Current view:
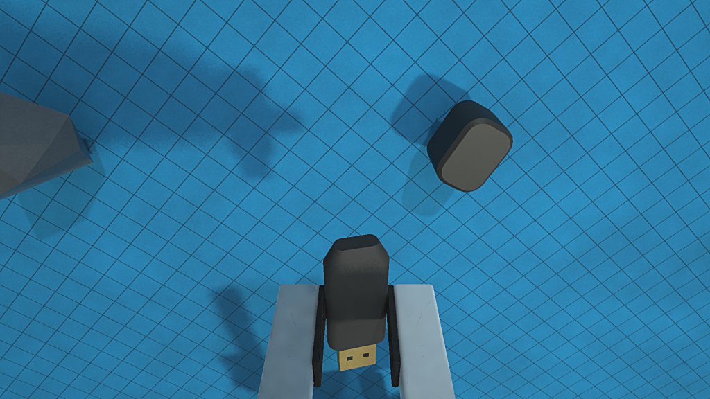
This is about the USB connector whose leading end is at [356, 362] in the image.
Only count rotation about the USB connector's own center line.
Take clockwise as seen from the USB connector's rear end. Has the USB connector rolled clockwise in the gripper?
no

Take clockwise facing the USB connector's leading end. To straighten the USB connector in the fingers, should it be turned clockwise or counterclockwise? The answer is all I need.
counterclockwise

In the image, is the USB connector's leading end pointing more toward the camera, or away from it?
away

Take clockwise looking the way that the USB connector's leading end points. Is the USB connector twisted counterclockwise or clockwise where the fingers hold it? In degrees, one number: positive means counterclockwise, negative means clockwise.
13
